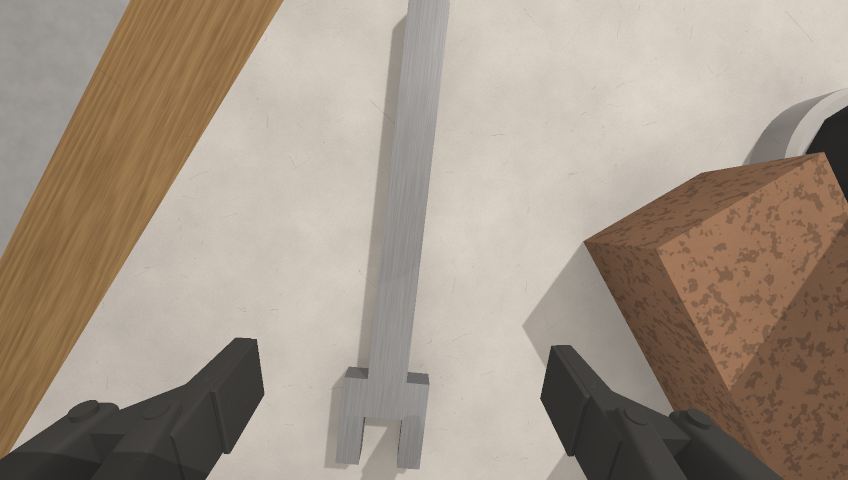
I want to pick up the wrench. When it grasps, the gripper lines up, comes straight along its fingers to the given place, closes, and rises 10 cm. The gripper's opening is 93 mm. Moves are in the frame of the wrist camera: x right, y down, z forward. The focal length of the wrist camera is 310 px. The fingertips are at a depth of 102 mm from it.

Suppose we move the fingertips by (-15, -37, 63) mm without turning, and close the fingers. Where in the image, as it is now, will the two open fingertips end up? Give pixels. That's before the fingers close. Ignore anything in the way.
(296, 247) and (472, 253)

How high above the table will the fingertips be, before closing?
10 mm

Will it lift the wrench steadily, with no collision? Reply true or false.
true

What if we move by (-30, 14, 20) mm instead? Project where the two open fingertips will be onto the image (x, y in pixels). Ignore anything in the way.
(210, 381) and (449, 385)

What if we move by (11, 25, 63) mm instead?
(344, 366) and (519, 369)
